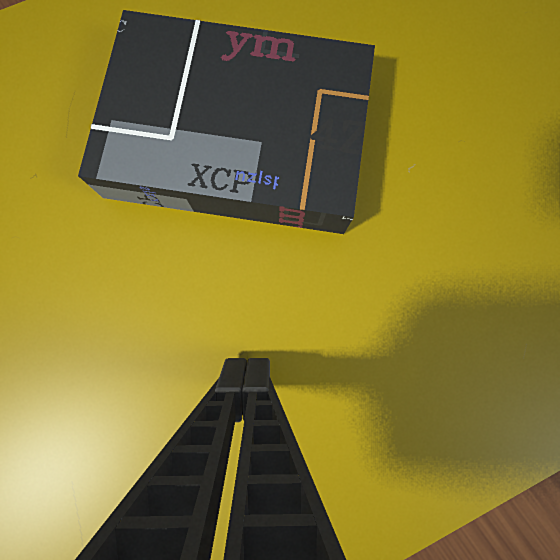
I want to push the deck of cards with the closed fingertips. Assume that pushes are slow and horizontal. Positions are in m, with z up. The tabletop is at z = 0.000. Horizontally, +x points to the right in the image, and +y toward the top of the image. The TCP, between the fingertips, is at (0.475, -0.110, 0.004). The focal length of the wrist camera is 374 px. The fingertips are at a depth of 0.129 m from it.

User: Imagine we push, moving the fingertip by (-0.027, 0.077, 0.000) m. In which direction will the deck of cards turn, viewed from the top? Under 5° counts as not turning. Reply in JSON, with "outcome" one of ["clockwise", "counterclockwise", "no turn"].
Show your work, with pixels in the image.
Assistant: The push goes from (247, 372) to (179, 164).
In the image, it goes mostly up.
The center of mass is at (235, 123). Projected to the push's height, it's at (236, 132).
The push's line passes left of the center of mass.
Pushing up, left of the center of mass, turns it clockwise.
Answer: {"outcome": "clockwise"}
